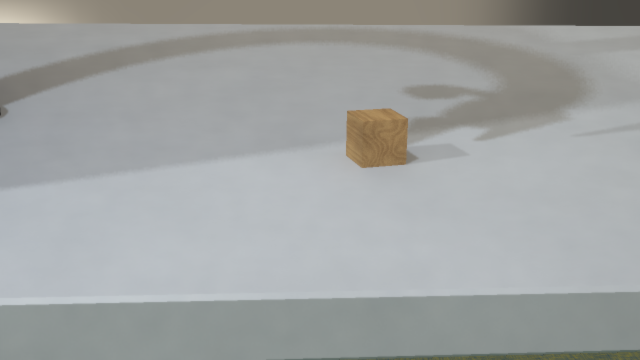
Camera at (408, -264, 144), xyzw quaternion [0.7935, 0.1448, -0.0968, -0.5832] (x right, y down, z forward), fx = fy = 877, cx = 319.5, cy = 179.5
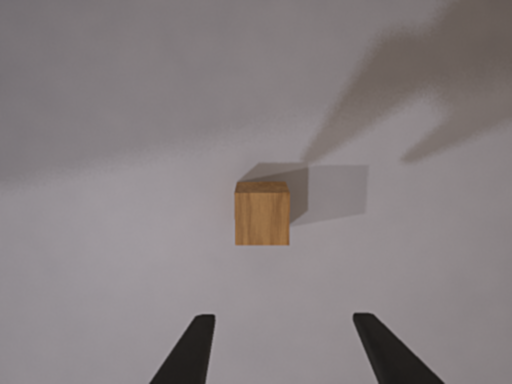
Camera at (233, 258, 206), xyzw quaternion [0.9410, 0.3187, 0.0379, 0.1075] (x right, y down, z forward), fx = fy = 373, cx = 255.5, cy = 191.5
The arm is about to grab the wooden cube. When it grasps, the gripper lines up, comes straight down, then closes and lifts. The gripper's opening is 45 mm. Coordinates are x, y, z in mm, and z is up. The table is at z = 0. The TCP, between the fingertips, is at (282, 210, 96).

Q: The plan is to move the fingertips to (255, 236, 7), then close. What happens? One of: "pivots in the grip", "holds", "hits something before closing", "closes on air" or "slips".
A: closes on air

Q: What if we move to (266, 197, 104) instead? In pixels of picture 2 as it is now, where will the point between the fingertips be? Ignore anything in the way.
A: (219, 333)

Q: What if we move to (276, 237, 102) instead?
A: (327, 252)

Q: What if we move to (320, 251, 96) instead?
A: (454, 289)

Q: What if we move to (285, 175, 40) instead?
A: (235, 307)
